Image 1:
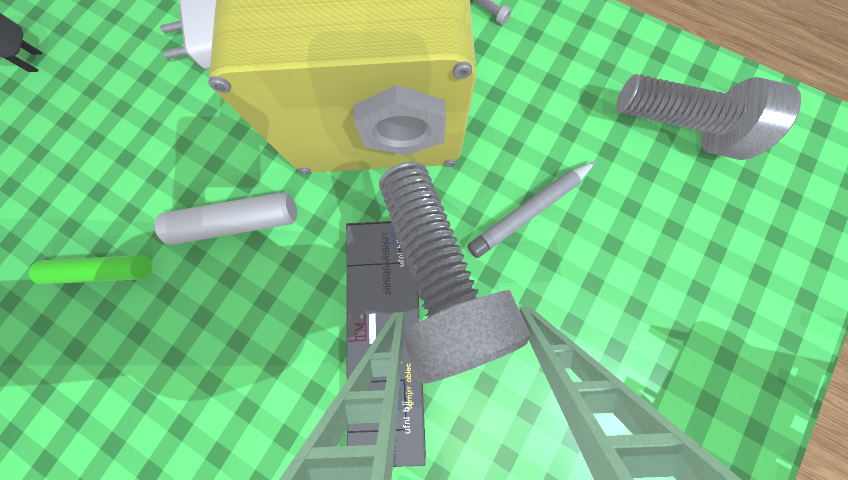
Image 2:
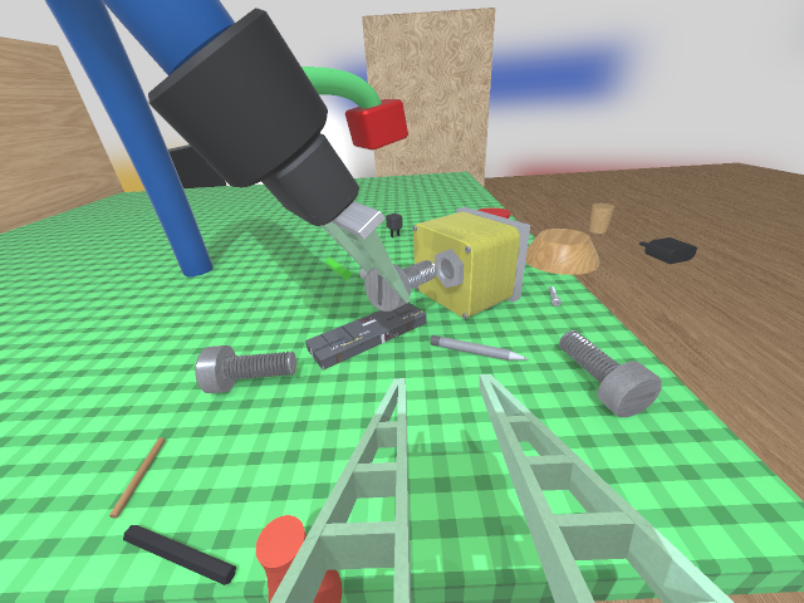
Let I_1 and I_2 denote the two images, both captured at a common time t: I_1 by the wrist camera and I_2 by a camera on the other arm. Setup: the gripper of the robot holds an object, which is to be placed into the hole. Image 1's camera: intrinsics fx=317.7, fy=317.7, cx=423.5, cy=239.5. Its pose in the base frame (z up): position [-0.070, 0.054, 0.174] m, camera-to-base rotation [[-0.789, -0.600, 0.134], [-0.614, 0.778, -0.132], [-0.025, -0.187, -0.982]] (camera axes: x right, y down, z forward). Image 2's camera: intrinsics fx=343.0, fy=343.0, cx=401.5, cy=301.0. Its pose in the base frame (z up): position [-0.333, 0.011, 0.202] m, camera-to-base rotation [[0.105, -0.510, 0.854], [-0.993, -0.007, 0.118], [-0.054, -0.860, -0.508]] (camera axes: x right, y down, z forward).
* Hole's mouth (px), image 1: (402, 132)
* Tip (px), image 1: (402, 176)
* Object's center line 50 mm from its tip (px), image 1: (450, 300)
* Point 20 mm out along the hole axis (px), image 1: (403, 178)
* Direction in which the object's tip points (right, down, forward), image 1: [-0.34, -0.88, 0.32]
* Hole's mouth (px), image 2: (445, 269)
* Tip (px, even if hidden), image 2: (428, 269)
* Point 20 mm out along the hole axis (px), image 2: (430, 275)
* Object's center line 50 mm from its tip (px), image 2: (396, 283)
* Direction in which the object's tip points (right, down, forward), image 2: [0.61, -0.30, 0.73]
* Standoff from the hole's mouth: 22.1 mm
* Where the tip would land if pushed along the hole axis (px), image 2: (445, 263)
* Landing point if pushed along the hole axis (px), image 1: (400, 124)

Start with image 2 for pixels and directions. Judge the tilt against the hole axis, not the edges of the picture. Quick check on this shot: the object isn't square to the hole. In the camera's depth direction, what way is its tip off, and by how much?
Away from the camera, 19°

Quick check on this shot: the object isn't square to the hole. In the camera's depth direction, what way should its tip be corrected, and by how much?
Toward the camera, 19°

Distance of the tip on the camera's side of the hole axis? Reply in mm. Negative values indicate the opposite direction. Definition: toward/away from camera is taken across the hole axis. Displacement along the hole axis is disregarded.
3.5

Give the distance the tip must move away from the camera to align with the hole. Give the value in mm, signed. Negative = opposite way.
3.5
